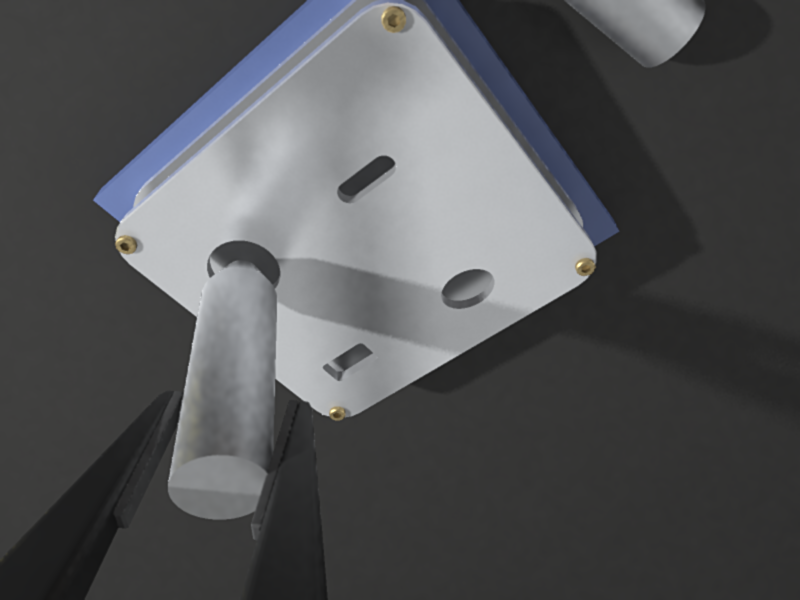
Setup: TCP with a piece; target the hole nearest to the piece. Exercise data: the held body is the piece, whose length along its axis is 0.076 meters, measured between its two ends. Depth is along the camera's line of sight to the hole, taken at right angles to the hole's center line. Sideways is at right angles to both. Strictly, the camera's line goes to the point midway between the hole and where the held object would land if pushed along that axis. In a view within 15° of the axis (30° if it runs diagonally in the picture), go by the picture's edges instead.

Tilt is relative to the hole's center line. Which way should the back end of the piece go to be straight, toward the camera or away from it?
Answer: Away from the camera, by 2.3°.
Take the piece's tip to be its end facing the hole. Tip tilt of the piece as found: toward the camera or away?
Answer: As found, the tip is tilted 2.3° away from the camera.
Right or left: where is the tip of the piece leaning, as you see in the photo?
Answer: left
